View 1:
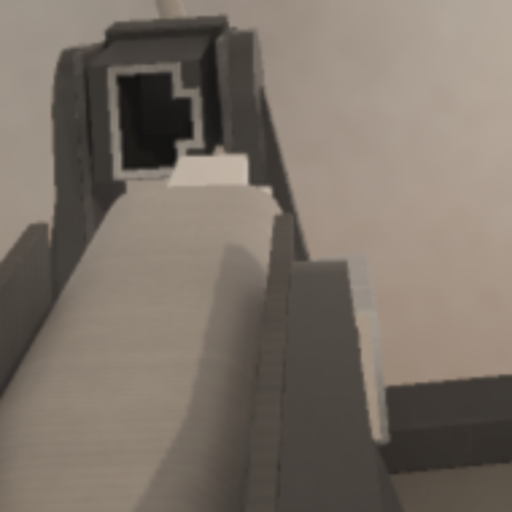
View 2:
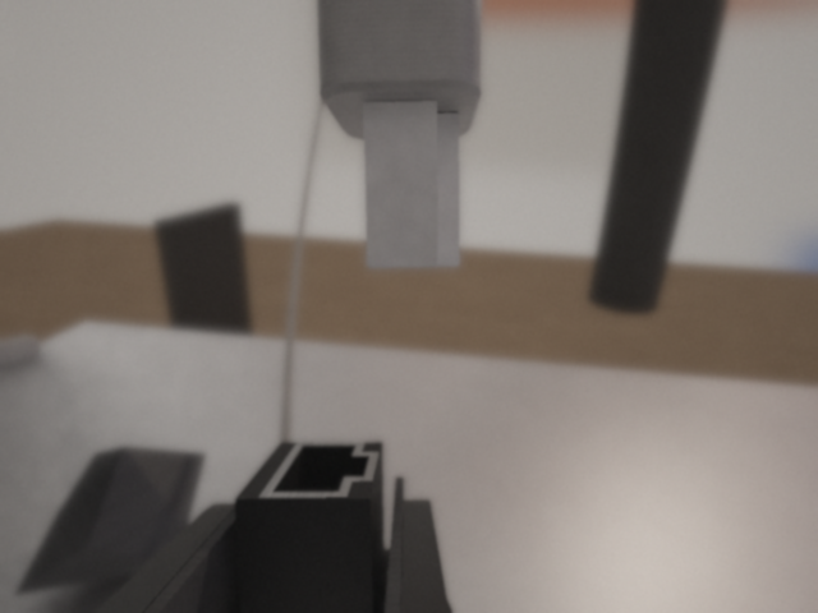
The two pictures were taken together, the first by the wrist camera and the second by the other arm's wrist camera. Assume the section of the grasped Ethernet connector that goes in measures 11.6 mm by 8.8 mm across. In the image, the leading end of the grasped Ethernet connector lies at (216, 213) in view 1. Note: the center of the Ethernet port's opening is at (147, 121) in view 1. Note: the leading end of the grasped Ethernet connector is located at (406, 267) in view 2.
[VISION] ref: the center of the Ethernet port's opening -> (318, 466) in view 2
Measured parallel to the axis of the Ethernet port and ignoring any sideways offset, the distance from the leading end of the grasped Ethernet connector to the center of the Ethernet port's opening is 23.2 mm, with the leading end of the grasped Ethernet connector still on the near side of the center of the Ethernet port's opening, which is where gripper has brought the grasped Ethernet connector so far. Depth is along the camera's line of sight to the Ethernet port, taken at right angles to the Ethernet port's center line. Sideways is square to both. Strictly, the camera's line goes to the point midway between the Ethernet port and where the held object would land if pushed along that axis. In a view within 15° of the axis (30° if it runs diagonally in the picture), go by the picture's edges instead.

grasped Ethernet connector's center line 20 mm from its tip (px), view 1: (189, 311)
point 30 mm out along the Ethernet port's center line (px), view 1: (89, 213)
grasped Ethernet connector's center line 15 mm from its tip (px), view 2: (404, 120)
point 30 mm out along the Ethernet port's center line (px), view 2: (310, 207)
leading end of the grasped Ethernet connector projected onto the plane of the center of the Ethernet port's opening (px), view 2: (408, 479)
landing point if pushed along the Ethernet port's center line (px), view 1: (235, 142)

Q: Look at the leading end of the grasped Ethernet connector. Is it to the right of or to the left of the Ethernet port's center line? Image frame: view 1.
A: right

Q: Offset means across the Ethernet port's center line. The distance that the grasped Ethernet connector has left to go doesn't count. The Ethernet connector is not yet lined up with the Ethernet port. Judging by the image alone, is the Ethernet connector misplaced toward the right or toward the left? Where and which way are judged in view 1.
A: Toward the right

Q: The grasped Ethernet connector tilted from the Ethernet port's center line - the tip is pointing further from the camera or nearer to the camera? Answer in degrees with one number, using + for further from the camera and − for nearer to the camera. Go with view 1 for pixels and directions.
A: 0
